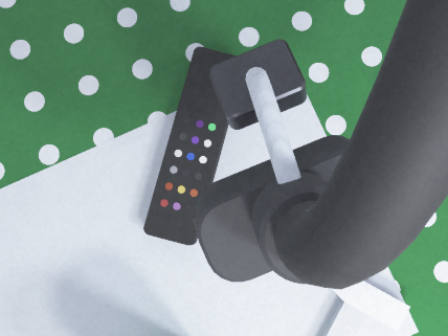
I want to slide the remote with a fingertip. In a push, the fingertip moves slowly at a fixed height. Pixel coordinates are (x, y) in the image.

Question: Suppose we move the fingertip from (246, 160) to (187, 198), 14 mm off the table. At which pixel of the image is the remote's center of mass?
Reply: (195, 145)

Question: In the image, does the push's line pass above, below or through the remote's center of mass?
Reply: Below it

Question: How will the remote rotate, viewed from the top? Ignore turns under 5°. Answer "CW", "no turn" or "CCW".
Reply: CW
